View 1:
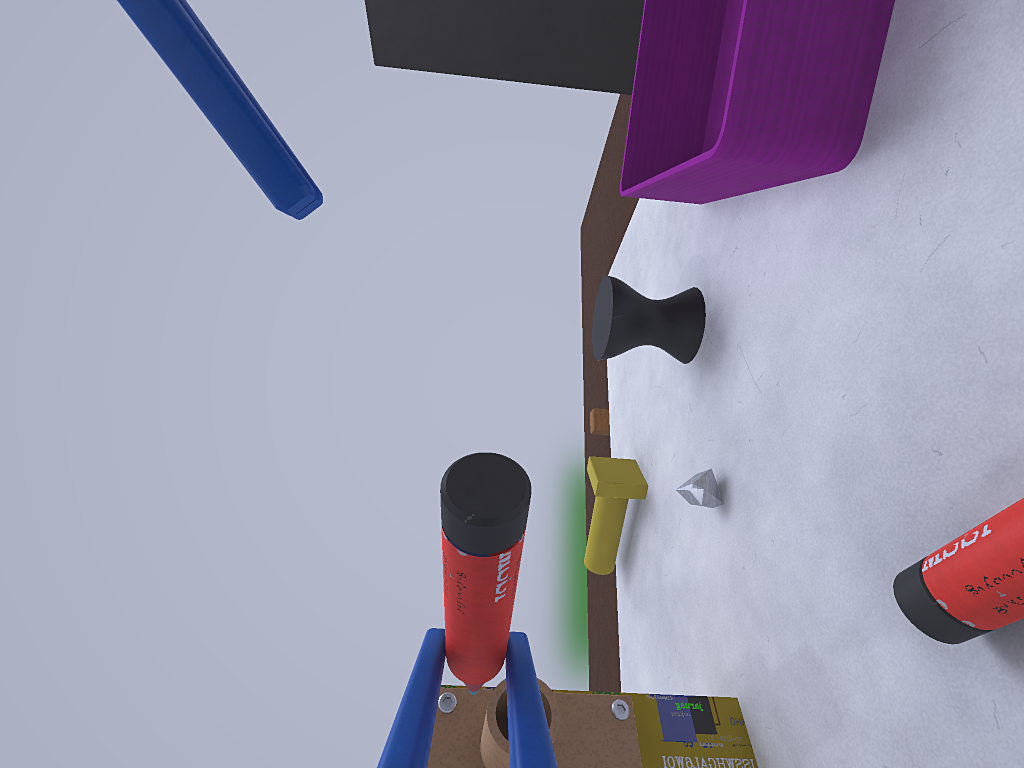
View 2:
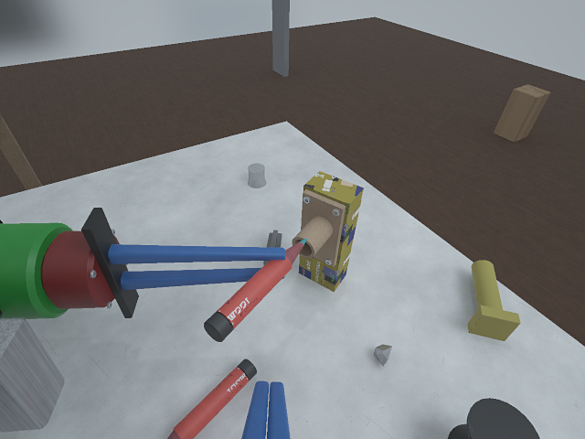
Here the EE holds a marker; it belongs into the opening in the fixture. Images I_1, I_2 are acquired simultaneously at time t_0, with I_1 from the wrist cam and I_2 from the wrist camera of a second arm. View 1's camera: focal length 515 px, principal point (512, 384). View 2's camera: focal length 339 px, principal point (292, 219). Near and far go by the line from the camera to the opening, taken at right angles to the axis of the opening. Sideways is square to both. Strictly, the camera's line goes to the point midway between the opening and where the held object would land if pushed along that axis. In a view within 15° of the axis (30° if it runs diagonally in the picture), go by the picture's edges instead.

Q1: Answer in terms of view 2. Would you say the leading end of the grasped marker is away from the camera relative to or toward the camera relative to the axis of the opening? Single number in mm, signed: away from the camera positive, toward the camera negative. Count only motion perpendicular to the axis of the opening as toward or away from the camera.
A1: -16.5
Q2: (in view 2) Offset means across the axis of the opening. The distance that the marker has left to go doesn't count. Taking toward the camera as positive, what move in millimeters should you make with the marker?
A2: -16.5 mm
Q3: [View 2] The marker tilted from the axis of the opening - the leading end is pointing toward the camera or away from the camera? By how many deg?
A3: away, 1°
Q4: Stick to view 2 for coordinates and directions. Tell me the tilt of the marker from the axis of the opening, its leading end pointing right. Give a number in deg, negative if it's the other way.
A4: 2
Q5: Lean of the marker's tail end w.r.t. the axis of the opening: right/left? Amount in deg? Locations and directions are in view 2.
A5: left, 2°
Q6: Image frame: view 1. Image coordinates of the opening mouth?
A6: (523, 713)
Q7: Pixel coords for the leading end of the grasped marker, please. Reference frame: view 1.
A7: (473, 692)
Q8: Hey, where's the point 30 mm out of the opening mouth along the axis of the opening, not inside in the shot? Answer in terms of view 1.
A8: (536, 676)
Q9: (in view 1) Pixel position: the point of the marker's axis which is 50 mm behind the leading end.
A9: (477, 622)
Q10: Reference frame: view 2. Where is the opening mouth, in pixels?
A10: (302, 247)
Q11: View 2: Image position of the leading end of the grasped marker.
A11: (306, 238)
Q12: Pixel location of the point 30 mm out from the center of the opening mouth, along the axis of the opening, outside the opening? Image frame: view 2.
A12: (283, 270)
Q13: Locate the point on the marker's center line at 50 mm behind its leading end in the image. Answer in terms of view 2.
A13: (268, 276)
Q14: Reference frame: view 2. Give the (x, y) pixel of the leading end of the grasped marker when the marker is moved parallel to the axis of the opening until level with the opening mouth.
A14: (308, 236)
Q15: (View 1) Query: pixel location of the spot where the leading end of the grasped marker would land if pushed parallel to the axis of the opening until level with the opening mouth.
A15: (472, 696)
